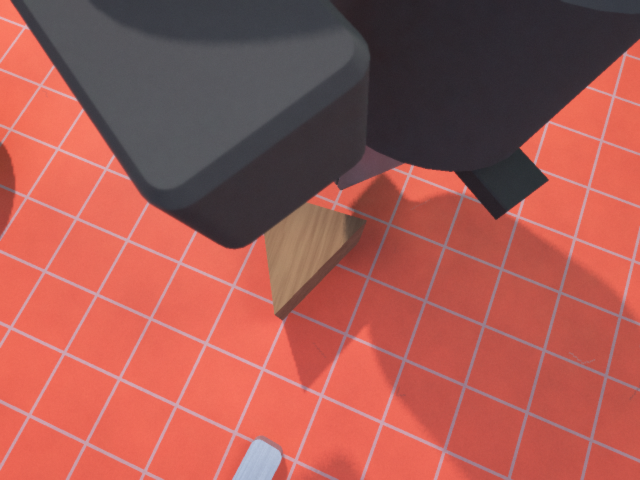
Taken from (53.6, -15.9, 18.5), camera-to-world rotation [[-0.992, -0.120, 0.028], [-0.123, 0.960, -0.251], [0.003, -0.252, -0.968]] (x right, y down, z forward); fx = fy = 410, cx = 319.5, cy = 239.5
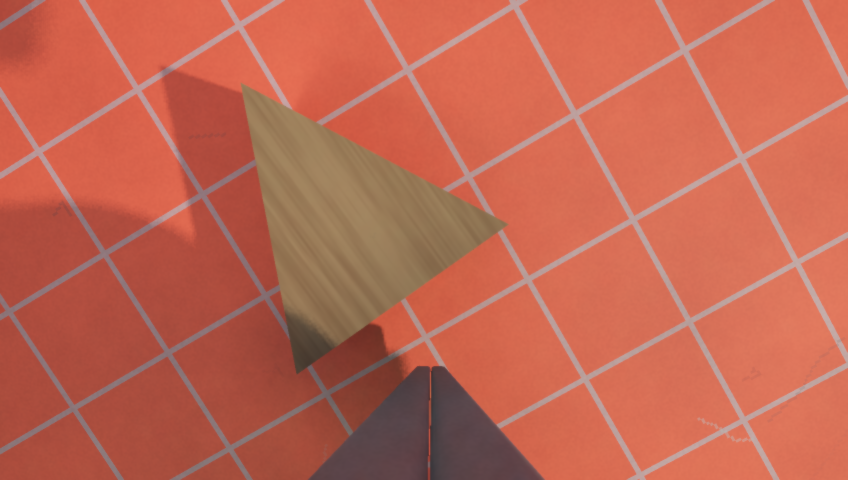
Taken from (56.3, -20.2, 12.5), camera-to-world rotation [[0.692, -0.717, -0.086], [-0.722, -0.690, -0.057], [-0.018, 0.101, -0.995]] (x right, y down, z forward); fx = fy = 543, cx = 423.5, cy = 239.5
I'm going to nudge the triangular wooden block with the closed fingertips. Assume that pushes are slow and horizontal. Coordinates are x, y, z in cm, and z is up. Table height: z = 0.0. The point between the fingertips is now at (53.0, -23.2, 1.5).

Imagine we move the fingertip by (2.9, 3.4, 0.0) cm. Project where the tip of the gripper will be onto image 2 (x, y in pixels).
(409, 185)

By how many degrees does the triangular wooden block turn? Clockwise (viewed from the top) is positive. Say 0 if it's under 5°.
-23
